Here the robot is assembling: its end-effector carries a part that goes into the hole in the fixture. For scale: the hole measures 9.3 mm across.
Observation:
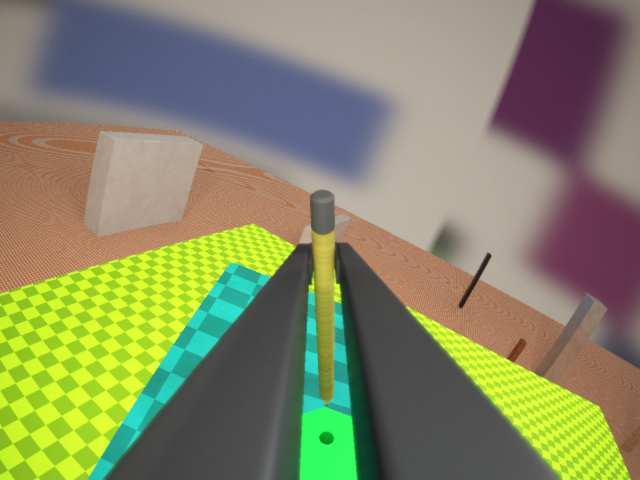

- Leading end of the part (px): x=326, y=405
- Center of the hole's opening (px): x=326, y=437
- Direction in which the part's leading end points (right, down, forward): [0.02, 0.81, 0.59]
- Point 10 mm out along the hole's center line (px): x=329, y=431
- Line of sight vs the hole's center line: 25°
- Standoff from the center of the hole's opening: 33 mm
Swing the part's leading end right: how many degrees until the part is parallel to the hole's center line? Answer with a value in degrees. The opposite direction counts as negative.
-9
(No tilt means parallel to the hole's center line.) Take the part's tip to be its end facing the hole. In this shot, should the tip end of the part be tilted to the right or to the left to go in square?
It should be tilted to the left.
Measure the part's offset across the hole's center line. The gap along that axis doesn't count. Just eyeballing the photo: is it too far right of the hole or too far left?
It's too far left.
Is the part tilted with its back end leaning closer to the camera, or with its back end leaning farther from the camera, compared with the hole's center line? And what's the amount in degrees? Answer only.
4° closer
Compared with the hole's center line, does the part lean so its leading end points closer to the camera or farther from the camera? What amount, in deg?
4° farther
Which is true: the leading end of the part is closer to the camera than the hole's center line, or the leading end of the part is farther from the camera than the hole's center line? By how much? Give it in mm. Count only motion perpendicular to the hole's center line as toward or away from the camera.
4 mm farther
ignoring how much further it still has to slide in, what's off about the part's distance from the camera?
it's too far
